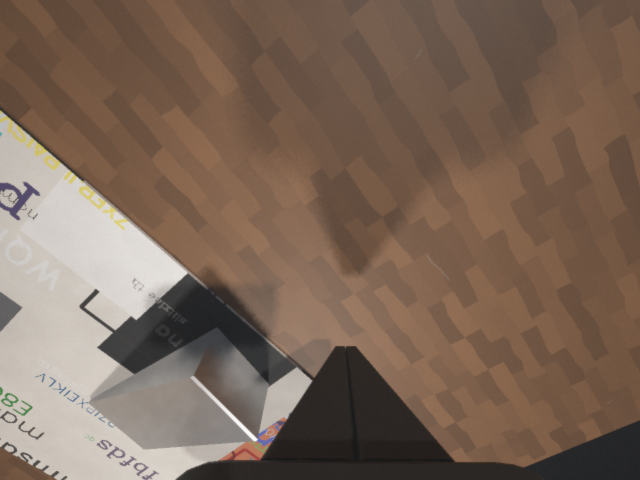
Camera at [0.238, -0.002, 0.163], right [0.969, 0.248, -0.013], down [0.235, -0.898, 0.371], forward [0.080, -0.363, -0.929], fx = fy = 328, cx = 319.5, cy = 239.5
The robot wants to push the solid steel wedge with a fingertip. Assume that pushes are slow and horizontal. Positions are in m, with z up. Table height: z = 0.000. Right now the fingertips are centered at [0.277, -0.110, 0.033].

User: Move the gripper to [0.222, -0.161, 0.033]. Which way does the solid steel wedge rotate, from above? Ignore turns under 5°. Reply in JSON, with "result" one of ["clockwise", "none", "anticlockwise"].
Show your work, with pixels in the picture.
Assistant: The push goes from [345, 357] to [221, 408].
In the picture, it goes mostly left.
The center of mass is at [188, 398]. Projected to the push's height, it's at [175, 427].
The push's line passes through the center of mass.
Pushing left, through the center of mass, slides it with almost no turn.
Answer: {"result": "none"}

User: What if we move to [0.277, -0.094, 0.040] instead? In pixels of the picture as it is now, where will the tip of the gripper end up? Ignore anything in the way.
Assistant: [355, 342]

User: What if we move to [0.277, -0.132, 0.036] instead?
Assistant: [333, 394]

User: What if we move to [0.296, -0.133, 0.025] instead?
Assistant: [366, 386]
